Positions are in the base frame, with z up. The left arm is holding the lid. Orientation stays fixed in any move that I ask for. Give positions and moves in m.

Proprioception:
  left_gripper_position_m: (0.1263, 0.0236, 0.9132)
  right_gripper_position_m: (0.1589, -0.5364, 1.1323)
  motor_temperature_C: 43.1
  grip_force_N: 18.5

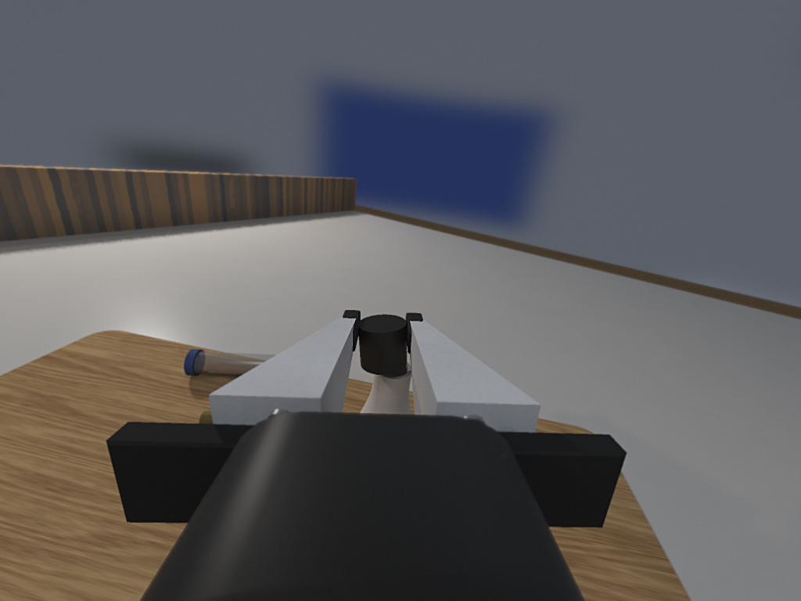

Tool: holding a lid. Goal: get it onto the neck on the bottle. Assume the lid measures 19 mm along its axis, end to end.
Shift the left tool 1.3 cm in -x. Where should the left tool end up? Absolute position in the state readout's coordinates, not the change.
(0.1133, 0.0236, 0.9132)
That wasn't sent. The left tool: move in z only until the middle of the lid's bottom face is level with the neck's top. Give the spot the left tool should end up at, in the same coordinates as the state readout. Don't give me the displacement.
(0.1263, 0.0236, 0.9092)
